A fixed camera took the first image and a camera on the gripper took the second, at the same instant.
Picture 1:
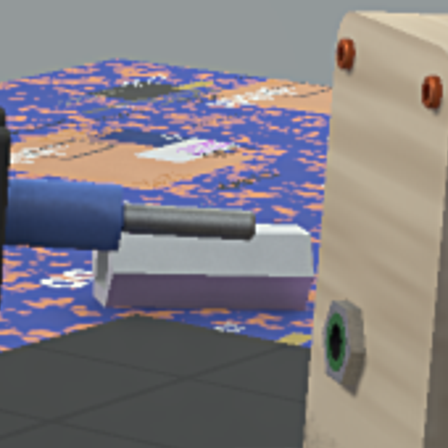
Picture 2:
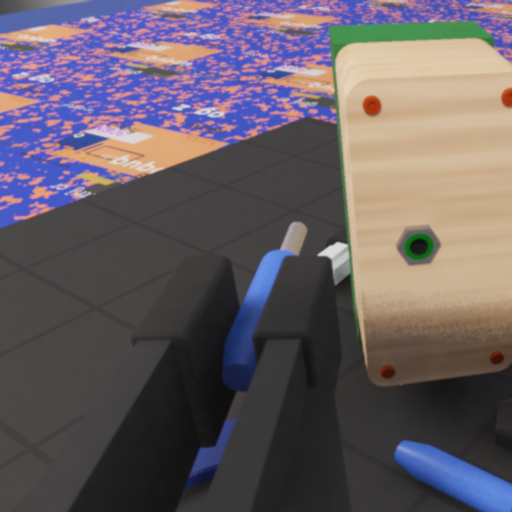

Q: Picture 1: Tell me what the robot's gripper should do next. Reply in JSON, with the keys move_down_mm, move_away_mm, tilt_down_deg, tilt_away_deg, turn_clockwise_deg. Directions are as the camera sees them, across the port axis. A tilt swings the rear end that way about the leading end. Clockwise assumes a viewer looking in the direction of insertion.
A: {"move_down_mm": 14.7, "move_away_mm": -25.5, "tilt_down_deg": 2, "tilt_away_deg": -11, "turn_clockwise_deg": 0}
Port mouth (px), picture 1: (336, 342)
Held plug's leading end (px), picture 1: (254, 225)
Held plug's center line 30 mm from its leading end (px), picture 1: (29, 212)
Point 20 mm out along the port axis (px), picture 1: (182, 340)
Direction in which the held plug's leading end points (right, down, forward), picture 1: [1.00, 0.06, 0.08]
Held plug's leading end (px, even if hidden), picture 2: (298, 228)
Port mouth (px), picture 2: (419, 246)
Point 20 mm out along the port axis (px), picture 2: (434, 289)
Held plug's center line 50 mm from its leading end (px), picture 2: (244, 368)
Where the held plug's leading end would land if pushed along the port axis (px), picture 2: (298, 223)
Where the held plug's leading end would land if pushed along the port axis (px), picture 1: (273, 226)
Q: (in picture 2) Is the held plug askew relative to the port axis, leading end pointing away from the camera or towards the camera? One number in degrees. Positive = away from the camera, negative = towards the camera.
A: 1
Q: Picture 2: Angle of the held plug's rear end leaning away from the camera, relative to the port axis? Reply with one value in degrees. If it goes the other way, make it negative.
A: -1
